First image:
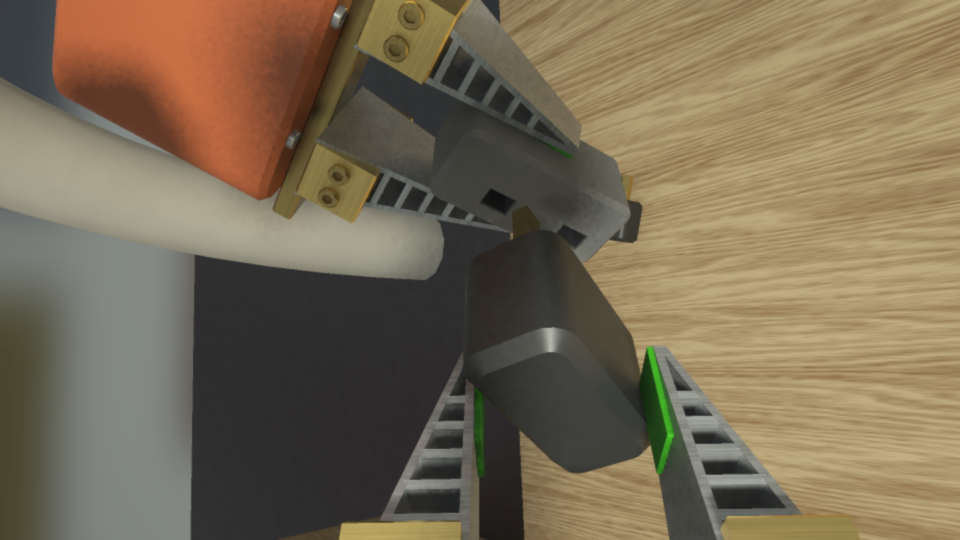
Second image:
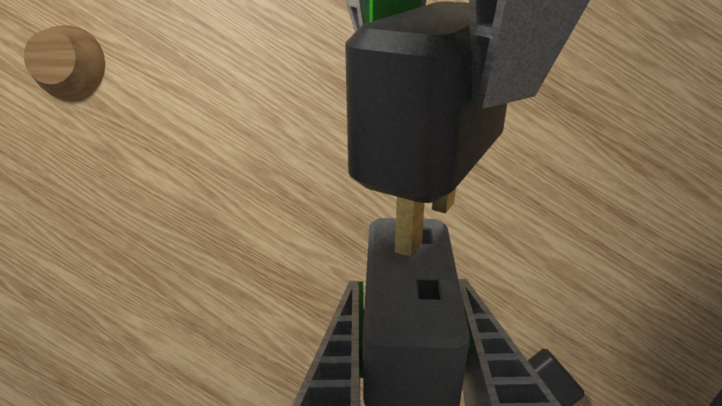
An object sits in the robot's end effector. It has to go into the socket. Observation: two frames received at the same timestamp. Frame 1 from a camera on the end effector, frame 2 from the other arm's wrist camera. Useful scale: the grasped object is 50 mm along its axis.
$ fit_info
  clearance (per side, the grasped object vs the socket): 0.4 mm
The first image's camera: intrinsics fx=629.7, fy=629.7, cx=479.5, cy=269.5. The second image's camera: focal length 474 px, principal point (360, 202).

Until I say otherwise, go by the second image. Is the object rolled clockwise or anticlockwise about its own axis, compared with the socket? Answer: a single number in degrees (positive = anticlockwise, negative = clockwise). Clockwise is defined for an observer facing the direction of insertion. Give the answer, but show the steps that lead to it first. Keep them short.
Across its leading end, its midline runs from (419, 225) to (434, 229)
Matched to the socket, that would run from (418, 227) to (434, 227)
So it's rolled about 27° clockwise
=> -27
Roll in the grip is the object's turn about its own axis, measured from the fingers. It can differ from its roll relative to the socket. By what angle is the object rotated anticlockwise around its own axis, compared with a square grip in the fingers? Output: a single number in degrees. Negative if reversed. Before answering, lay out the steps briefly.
Across its leading end, its midline runs from (419, 225) to (434, 229)
Square in the fingers, that would run from (422, 223) to (431, 230)
So it's rolled about 29° anticlockwise
=> 29
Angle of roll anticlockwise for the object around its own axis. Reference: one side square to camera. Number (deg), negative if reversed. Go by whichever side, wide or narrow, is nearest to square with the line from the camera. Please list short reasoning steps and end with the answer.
Across its leading end, its midline runs from (419, 225) to (434, 229)
Square to the camera, that would run from (418, 226) to (434, 227)
So it's rolled about 21° clockwise
=> -21
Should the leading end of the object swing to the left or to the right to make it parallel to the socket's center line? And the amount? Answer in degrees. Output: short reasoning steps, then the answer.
Leading end at (426, 227)
50 mm back along its center line: (442, 15)
If it were straight, that would be at (442, 15)
The difference has a component of 0.0 px to the left
At about 5.1 px/mm, that's 0.0 / 5.1 = 0.0 mm
Its tail end leans asin(0.0 / 50) = 0° that way
=> 0 deg
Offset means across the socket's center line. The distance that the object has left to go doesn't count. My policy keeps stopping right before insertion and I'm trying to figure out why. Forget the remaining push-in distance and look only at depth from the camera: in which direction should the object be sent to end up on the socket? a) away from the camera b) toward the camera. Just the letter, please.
b
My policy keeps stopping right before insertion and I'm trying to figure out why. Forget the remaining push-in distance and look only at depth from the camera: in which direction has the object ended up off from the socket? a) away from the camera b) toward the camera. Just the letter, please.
a
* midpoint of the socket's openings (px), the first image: (534, 220)
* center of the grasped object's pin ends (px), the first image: (547, 245)
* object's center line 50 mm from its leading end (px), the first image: (565, 419)
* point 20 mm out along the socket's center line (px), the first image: (539, 274)
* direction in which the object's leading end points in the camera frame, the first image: [0.01, -0.69, 0.72]
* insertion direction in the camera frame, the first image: [0.01, -0.69, 0.72]
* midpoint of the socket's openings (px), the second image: (425, 259)
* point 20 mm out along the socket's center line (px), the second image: (430, 190)
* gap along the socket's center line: 7.7 mm
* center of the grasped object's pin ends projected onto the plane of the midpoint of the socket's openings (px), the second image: (425, 252)
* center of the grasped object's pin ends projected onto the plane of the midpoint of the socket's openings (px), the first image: (545, 225)
